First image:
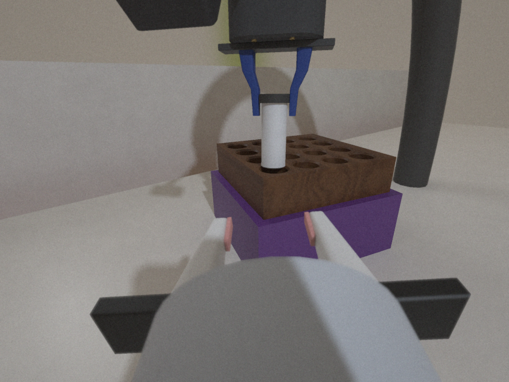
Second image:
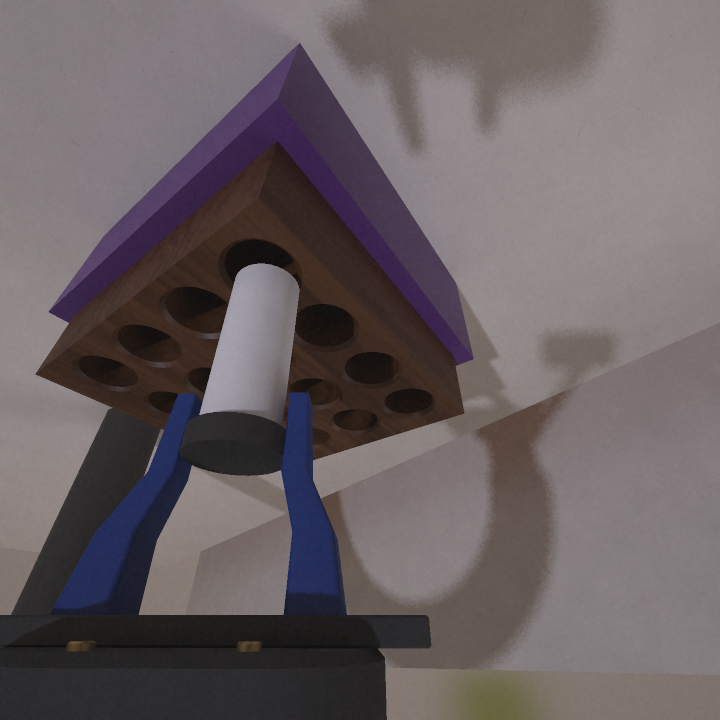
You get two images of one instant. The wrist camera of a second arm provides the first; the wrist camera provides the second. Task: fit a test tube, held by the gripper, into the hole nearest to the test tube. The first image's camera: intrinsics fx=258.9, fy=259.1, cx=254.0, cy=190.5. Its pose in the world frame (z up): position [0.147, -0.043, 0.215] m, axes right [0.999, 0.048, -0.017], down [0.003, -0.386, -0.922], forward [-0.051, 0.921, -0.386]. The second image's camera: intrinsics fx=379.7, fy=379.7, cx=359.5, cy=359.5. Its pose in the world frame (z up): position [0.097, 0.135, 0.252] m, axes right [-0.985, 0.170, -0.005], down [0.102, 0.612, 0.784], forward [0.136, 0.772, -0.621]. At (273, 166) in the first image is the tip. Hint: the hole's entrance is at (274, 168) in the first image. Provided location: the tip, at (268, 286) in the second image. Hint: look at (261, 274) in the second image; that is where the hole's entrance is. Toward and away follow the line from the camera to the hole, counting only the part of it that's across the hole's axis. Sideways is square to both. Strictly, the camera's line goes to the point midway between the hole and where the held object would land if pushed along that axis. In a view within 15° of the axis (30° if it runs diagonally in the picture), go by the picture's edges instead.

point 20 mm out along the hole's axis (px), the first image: (274, 150)
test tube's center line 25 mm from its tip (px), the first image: (273, 143)
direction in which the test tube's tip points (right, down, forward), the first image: [0.01, 0.95, 0.32]
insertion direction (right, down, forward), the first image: [0.02, 0.92, 0.39]
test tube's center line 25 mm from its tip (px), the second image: (258, 333)
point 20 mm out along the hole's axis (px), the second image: (252, 308)
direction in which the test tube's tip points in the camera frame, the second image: [0.00, -0.82, 0.57]
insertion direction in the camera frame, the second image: [0.00, -0.78, 0.62]
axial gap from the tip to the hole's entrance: 1.0 mm
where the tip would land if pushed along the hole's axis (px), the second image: (268, 284)
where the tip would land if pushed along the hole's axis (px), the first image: (273, 167)
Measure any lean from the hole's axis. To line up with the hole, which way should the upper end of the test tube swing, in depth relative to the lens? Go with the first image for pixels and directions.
Toward the lens
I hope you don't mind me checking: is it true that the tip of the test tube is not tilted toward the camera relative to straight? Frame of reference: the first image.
No
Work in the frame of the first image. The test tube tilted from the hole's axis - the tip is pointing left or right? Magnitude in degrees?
0 deg
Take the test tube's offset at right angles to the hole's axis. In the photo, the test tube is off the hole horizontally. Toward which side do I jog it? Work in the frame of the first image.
The right side
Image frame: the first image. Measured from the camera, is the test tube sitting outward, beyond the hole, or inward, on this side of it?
Outward
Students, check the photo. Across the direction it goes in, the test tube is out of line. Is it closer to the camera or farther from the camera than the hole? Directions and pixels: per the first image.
Farther
